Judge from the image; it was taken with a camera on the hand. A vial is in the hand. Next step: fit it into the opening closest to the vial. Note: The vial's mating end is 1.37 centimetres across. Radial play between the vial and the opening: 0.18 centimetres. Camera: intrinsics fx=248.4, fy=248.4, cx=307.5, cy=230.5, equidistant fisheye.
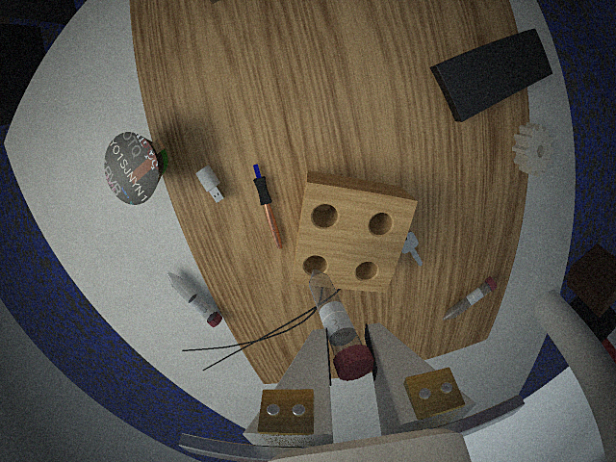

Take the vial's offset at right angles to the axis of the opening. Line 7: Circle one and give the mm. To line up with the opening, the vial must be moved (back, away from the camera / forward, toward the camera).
Back, away from the camera, 10.4 mm
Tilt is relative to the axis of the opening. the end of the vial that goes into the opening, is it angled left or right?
left
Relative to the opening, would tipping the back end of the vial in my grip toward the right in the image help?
No
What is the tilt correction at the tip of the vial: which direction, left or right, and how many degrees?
Right, 12°
